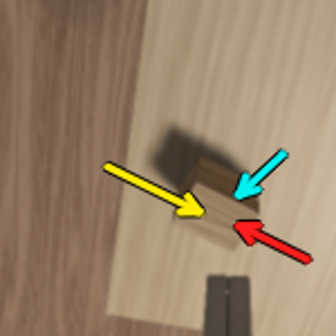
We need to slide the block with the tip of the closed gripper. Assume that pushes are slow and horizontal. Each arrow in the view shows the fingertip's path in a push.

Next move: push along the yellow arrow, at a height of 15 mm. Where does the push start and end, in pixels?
From (107, 166) to (199, 212)

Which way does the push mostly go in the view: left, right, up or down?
right

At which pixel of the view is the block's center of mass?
(216, 203)

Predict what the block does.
It slides, and turns counterclockwise by about 30° (seen from above).
